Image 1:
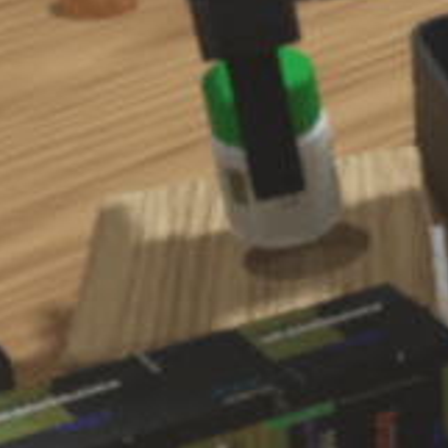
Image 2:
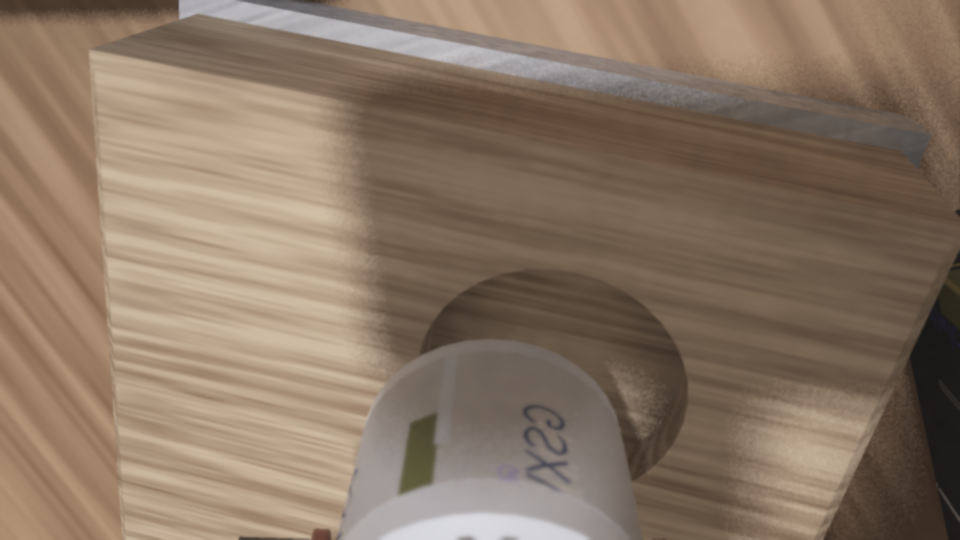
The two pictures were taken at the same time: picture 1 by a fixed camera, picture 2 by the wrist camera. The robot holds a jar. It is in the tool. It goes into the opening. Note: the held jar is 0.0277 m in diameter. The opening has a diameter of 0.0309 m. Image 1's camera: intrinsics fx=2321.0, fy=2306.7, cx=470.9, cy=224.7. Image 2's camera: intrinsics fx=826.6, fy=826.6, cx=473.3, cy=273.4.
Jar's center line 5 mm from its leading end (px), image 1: (284, 203)
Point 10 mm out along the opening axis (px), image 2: (538, 445)
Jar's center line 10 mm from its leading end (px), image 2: (490, 500)
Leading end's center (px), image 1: (287, 220)
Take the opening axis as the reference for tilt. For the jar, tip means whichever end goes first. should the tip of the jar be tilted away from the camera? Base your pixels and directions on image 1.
no
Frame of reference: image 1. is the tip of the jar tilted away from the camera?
yes
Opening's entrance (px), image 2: (548, 391)
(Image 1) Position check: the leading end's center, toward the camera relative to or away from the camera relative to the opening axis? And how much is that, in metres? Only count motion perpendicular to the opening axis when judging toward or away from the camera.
Away, 0.005 m
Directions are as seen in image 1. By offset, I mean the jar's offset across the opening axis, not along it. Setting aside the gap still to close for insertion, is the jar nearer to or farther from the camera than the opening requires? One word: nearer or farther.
farther
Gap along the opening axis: 0.006 m
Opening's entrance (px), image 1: (306, 250)
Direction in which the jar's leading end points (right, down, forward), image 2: [0.03, -0.44, 0.90]
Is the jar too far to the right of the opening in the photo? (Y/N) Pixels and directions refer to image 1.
N
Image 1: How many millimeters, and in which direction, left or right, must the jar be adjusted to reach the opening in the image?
3 mm, right
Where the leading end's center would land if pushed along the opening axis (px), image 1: (292, 244)
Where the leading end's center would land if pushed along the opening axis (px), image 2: (500, 405)
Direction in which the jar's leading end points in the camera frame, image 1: [0.13, 0.82, 0.55]
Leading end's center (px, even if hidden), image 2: (492, 438)
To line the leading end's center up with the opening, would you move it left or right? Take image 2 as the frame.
Right
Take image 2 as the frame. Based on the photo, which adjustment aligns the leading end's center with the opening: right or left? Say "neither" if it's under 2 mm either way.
Right
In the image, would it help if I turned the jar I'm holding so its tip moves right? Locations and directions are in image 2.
Yes
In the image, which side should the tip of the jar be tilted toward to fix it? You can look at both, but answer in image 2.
Right
